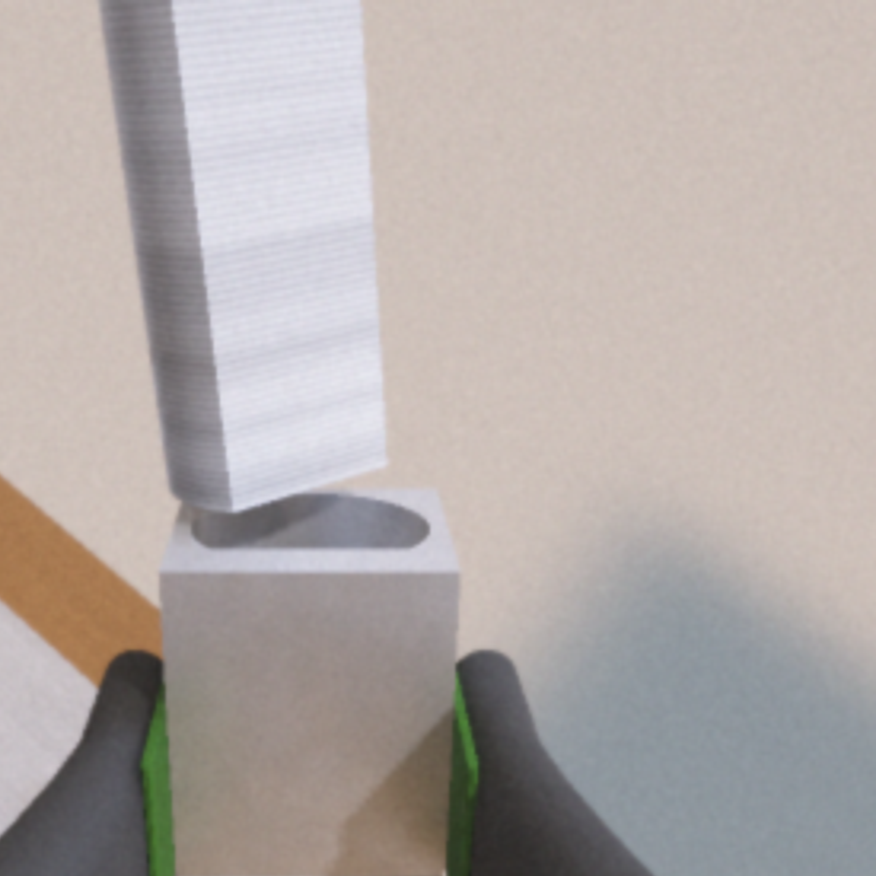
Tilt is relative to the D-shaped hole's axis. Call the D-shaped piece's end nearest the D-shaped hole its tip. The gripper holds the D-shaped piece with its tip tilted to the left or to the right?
The tip is tilted to the right.
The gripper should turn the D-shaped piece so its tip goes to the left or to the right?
So the tip goes to the left.
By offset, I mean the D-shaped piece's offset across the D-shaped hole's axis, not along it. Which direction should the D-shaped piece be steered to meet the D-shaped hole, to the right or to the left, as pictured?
It should be steered to the right.
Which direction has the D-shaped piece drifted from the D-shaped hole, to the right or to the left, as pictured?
It has drifted to the left.
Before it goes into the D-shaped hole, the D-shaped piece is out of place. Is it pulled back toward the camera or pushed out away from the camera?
Pushed out
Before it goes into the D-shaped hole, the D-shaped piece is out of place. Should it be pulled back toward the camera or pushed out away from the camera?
Pulled back
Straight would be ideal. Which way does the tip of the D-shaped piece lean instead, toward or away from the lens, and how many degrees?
Away from the lens, 3°
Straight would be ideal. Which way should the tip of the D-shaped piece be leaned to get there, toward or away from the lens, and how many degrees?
Toward the lens, 3°
